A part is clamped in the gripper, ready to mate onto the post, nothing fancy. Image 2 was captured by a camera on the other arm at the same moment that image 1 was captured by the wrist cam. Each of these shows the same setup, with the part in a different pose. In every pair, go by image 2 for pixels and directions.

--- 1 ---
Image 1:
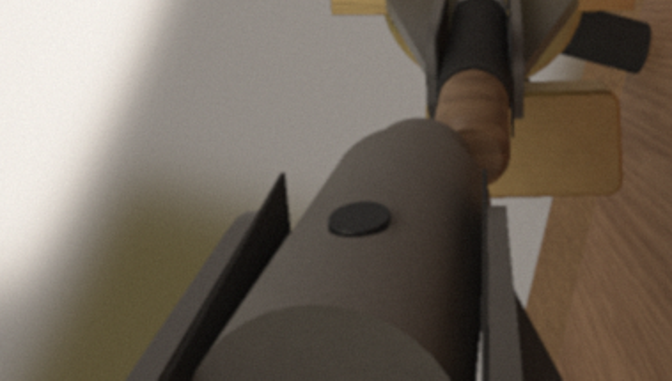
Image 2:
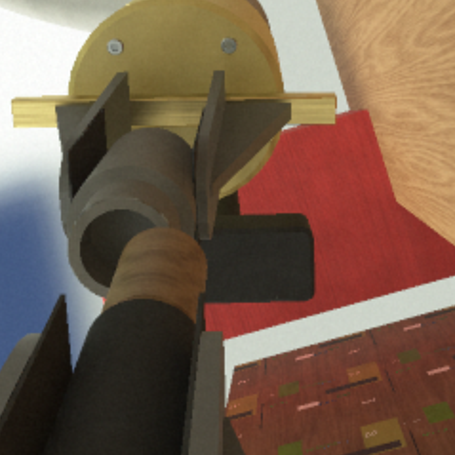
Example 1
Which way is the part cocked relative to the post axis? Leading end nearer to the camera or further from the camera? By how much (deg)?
nearer, 7.3°
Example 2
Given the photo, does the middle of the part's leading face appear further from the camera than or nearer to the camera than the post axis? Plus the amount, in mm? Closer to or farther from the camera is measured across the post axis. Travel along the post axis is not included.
further, 2 mm
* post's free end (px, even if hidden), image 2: (164, 262)
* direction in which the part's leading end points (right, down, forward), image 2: [0.03, 0.12, -0.99]

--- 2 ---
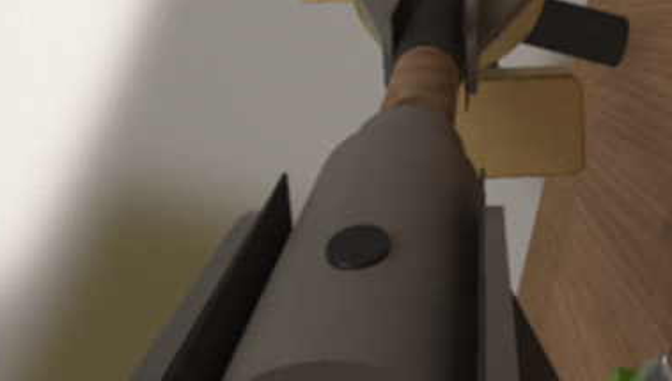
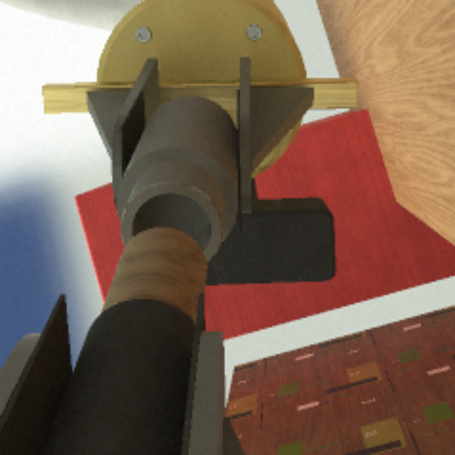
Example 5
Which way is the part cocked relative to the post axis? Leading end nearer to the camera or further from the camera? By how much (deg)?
0.0°
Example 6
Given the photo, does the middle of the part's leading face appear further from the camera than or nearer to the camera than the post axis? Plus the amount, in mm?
0 mm
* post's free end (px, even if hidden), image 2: (164, 262)
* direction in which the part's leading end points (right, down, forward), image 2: [-0.01, 0.24, -0.97]

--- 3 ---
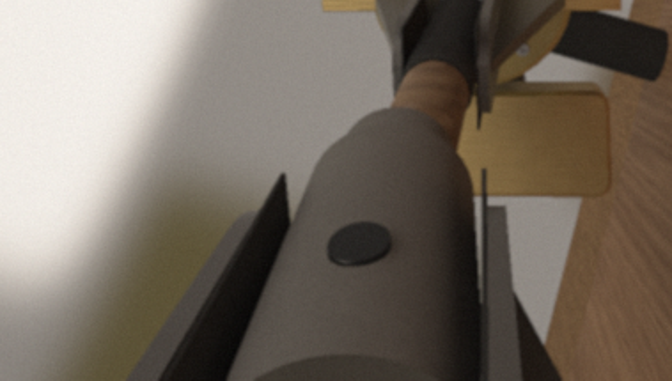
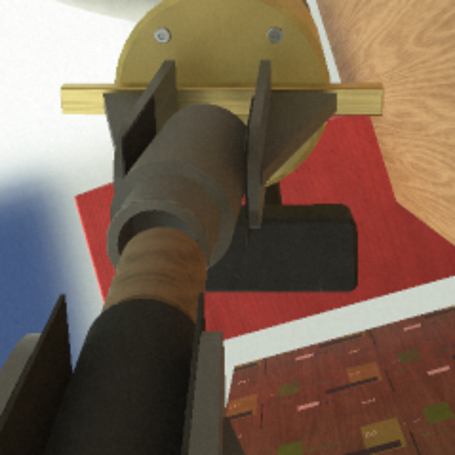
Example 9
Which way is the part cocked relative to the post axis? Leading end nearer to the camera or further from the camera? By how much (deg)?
further, 1.9°
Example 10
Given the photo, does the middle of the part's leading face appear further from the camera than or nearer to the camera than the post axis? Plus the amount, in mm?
further, 1 mm
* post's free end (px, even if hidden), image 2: (164, 262)
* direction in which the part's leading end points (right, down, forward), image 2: [-0.12, 0.24, -0.96]

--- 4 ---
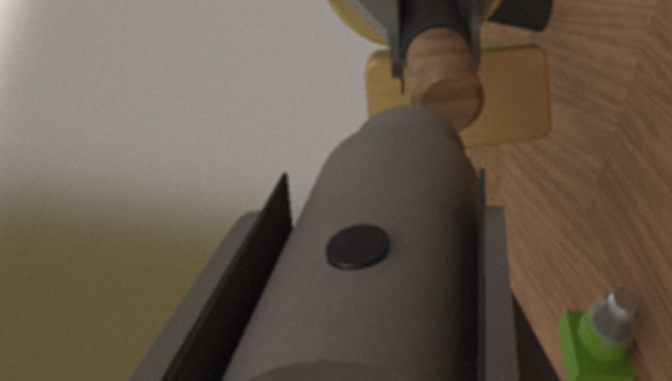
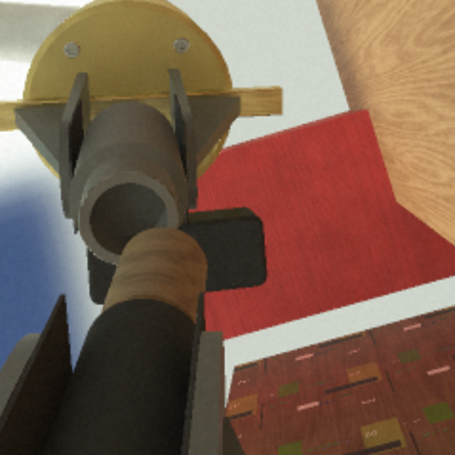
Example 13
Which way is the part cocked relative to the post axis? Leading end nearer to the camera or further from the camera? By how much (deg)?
nearer, 5.8°
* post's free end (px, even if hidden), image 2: (164, 262)
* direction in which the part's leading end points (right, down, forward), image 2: [0.15, 0.18, -0.97]
